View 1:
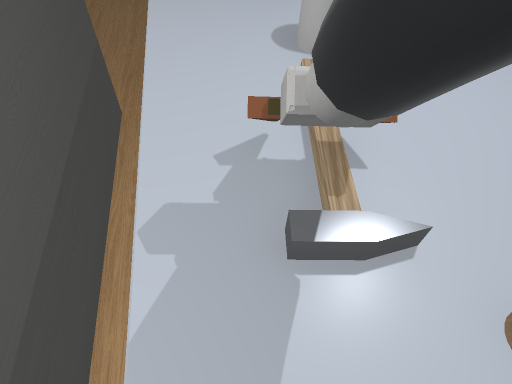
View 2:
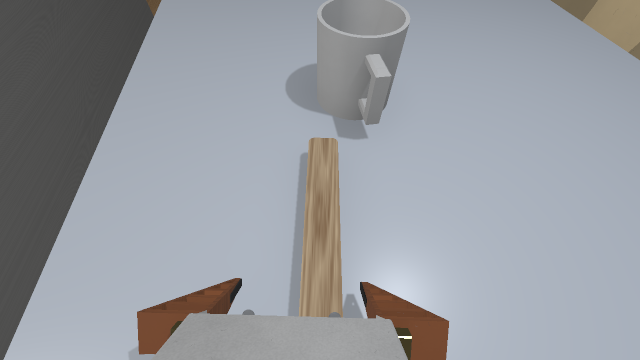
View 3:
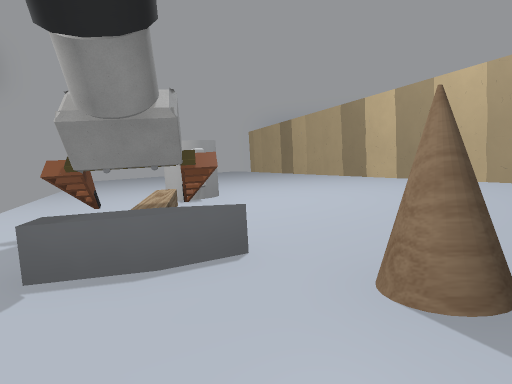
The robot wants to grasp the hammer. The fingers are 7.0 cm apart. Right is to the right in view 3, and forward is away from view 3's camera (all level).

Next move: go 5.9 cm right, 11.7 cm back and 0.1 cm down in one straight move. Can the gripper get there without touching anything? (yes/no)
no
